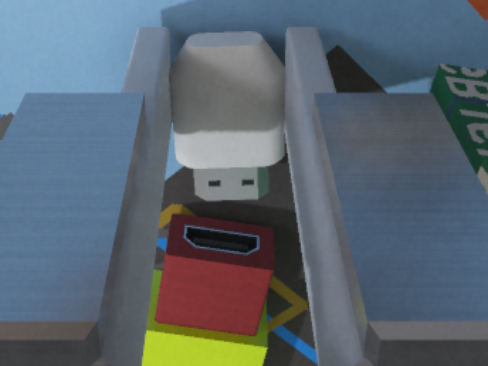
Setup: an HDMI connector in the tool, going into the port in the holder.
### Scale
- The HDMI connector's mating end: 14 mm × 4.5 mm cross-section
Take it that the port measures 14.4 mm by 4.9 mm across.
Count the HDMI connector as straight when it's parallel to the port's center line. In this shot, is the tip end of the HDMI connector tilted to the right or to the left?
It's tilted to the right.
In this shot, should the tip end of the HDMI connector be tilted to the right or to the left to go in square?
It should be tilted to the left.
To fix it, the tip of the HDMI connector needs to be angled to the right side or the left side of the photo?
It needs to be angled to the left side.
